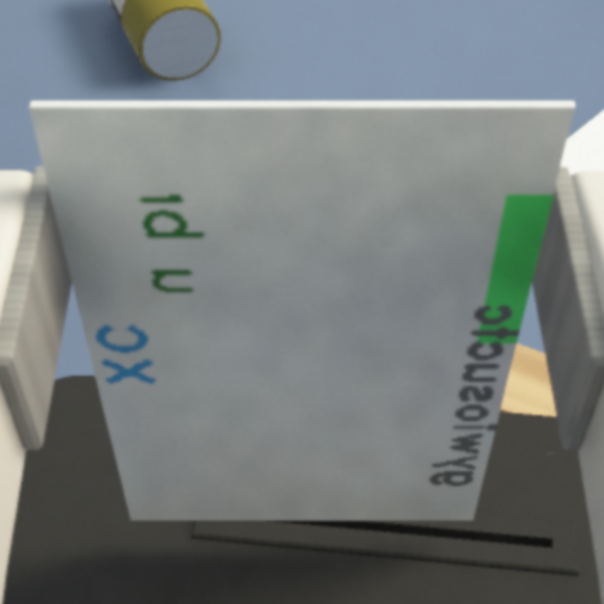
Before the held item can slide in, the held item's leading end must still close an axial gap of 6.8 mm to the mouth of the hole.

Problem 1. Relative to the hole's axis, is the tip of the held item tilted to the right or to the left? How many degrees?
Right, 0.2°
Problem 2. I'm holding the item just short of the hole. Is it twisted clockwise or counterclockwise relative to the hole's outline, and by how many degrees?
Counterclockwise, 5.9 degrees.
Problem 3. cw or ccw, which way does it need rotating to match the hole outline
cw
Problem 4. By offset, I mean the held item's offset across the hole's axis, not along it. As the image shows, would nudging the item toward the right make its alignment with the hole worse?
No
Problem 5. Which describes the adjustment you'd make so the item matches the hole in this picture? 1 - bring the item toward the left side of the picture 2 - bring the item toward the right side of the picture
2
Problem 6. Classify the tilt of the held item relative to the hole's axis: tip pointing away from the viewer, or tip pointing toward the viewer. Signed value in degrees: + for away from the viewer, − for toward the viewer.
4.9
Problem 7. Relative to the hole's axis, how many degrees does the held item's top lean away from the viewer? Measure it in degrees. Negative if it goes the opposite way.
-4.9
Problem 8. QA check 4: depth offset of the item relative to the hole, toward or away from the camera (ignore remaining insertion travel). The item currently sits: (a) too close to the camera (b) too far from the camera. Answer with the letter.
a
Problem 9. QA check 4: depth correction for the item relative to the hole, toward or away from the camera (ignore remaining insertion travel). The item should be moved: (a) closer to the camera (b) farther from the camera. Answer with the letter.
b
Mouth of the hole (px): (384, 527)
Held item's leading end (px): (302, 518)
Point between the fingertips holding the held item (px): (301, 214)
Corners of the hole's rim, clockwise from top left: (223, 507), (549, 538), (549, 547), (221, 516)
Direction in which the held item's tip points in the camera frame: [0.00, 0.66, 0.75]
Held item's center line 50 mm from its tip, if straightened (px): (305, 299)
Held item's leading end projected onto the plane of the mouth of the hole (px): (301, 541)
